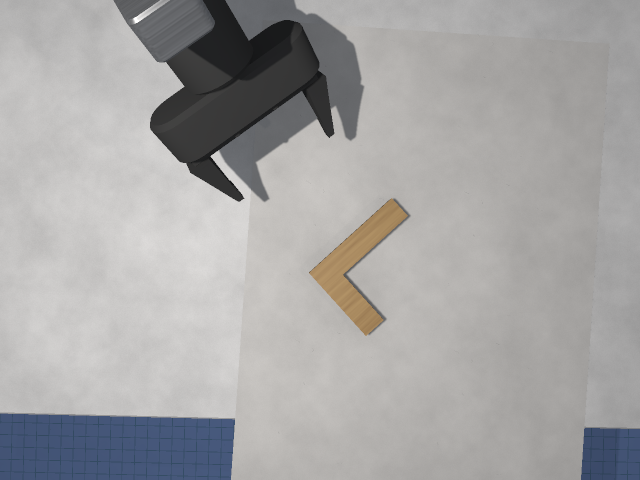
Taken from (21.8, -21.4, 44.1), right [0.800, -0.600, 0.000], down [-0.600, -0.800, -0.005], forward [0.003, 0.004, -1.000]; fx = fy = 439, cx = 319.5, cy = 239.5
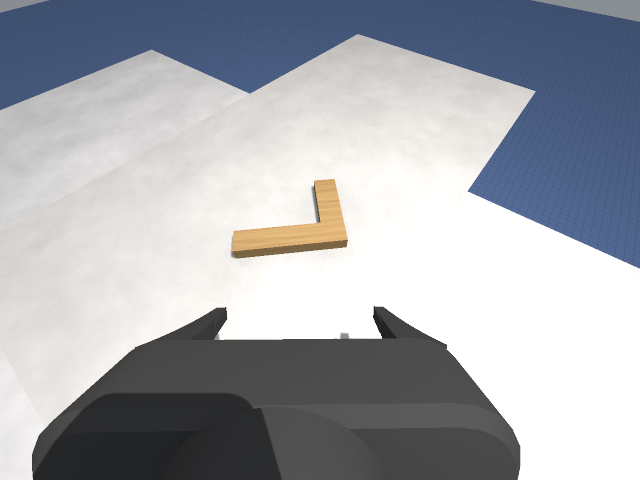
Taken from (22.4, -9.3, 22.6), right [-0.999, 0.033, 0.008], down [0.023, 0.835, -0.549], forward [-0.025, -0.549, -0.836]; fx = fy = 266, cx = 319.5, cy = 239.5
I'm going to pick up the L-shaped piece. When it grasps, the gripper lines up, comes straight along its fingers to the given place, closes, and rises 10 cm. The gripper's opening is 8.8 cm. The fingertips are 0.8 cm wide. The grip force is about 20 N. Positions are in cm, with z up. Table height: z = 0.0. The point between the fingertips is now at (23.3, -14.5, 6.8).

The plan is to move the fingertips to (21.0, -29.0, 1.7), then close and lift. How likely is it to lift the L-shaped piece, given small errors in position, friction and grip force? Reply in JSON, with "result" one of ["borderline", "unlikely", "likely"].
{"result": "borderline"}
